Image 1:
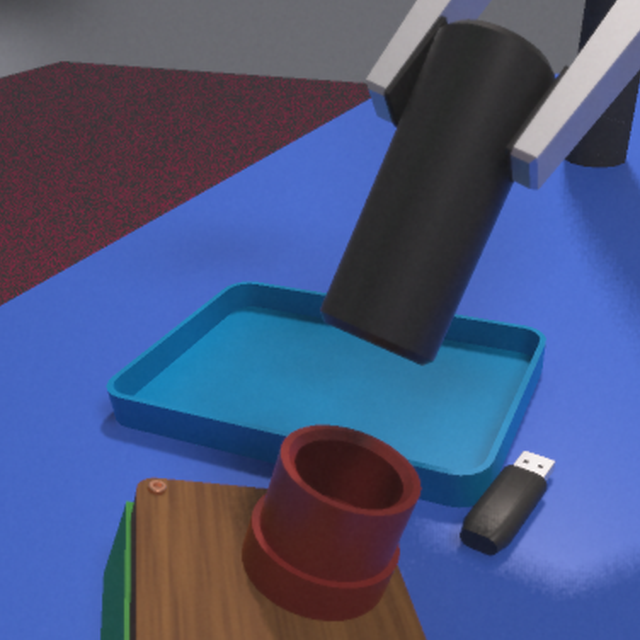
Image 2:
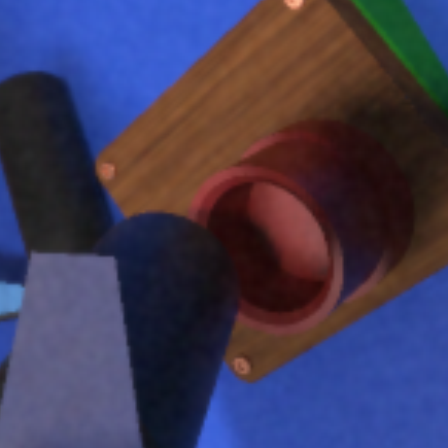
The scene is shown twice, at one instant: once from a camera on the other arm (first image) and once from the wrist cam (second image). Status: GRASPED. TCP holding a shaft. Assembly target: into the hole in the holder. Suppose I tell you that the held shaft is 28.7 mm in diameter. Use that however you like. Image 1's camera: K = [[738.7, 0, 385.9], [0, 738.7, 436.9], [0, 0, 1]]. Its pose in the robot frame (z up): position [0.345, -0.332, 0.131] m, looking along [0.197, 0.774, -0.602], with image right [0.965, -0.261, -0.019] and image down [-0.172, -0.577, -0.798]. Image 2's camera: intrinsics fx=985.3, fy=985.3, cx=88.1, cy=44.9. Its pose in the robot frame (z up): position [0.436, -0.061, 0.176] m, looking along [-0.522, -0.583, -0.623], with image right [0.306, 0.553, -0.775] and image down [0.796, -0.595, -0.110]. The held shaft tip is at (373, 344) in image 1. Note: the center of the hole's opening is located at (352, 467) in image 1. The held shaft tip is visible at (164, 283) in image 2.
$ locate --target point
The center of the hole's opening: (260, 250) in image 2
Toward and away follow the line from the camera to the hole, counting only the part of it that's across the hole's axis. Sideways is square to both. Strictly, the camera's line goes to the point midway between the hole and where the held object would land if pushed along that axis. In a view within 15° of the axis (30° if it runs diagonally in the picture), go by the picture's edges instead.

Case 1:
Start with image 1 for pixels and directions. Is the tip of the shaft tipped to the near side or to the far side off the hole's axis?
Near side
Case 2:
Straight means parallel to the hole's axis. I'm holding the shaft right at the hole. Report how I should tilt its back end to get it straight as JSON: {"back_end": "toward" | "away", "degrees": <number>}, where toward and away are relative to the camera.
{"back_end": "toward", "degrees": 23}
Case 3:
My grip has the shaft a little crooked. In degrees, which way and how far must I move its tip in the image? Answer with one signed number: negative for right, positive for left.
-3°
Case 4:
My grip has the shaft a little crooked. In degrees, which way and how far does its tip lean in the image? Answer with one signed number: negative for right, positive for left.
3°
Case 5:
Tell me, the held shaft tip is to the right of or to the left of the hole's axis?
Left
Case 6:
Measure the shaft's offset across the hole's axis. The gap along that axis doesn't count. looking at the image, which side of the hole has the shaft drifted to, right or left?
left
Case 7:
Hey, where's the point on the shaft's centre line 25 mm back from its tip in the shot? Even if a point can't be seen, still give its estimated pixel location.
(417, 242)
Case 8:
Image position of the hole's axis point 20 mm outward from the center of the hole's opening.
(377, 401)
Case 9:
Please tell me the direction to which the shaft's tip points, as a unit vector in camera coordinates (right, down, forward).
[-0.40, 0.91, 0.11]
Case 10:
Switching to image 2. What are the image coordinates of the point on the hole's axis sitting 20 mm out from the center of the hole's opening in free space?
(211, 285)
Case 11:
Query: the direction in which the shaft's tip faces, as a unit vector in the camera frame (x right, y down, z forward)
[0.27, -0.13, 0.95]
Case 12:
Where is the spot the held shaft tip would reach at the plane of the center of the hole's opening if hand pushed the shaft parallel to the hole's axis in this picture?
(252, 225)
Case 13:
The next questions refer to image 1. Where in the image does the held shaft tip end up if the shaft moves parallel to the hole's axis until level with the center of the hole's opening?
(331, 459)
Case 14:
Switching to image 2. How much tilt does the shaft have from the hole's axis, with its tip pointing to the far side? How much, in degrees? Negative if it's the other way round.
20
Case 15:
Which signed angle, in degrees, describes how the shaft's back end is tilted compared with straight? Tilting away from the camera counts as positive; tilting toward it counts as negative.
-20°
